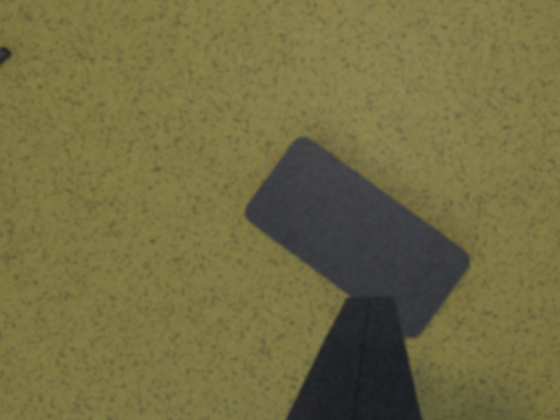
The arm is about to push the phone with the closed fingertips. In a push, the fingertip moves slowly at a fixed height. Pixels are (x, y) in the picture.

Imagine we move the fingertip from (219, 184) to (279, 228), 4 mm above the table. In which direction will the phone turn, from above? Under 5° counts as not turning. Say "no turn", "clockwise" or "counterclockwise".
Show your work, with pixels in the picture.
In the picture, it goes mostly right.
The center of mass is at (357, 235).
The push's line passes below the center of mass.
Pushing right, below the center of mass, turns it counterclockwise.
Answer: counterclockwise
